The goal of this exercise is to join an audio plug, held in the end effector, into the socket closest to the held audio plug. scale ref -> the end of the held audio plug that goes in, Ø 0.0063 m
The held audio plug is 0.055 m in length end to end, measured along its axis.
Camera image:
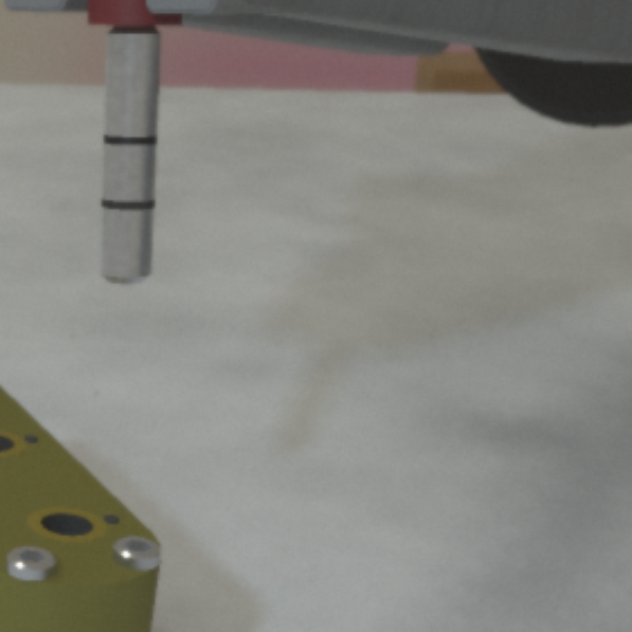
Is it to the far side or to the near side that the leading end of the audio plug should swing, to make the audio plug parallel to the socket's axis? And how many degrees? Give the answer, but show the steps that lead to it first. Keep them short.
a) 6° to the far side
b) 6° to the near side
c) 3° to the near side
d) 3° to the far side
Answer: If it were straight, the audio plug would be seen about 74° from end-on
It's seen about 80° from end-on
Its tail end leans 80 - 74 = 6° to the far side, so its leading end points to the near side
Final answer: a
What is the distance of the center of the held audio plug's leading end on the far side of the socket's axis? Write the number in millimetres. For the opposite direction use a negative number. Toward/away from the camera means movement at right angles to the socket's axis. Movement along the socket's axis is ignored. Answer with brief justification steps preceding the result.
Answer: Leading end at (125,281), socket at (67,524)
Gap along the axis ≈ 30.8 mm
Pushed straight in, it lands at (97,509)
Its miss has a component of 18.3 px to the far side
Scale that way ≈ 3.21 px/mm
Offset = 18.3 / 3.21 = 5.7 mm
Final answer: 5.7
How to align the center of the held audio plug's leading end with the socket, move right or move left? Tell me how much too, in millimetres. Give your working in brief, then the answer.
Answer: Leading end at (125,281), socket at (67,524)
Gap along the axis ≈ 30.8 mm
Pushed straight in, it lands at (97,509)
Its miss has a component of 28.8 px right
Scale that way ≈ 7.8 px/mm
Offset = 28.8 / 7.8 = 3.7 mm
Final answer: 3.7 mm left
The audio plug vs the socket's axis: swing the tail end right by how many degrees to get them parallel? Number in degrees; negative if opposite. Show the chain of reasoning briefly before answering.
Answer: Leading end at (125,281)
30 mm back along its center line: (134,24)
If it were straight, that would be at (155,28)
The difference has a component of 21.2 px left
At about 8.68 px/mm, that's 21.2 / 8.68 = 2.4 mm
Its tail end leans asin(2.4 / 30) = 5° that way, so its leading end points right
Final answer: 5
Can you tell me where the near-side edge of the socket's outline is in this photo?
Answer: (65,535)
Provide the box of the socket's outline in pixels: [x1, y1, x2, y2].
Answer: [40, 513, 93, 536]
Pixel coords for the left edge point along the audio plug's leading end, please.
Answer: (107,280)
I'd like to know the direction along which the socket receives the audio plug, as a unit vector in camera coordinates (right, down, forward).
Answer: [-0.08, 0.91, 0.41]
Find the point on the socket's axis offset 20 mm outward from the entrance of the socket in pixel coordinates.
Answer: (83,376)
